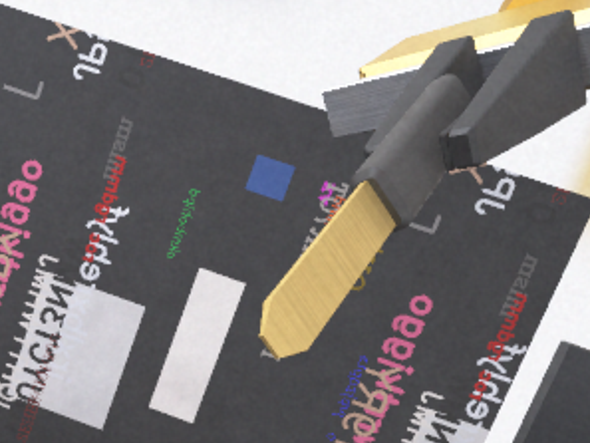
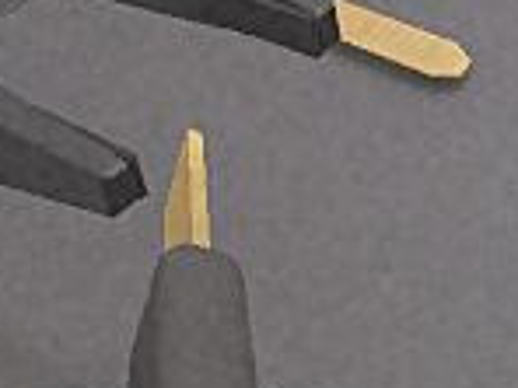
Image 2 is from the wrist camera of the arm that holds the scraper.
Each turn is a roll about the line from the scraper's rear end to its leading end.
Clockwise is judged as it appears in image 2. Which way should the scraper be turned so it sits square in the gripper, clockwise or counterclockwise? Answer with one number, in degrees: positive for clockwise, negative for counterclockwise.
-16.8

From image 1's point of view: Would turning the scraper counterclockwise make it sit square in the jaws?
No

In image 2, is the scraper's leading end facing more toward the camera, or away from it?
Away

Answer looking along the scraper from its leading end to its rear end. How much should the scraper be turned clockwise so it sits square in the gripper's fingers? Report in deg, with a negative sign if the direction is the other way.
16.8

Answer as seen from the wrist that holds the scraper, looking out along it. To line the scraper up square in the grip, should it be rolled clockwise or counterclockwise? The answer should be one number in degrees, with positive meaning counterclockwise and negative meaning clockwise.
16.8
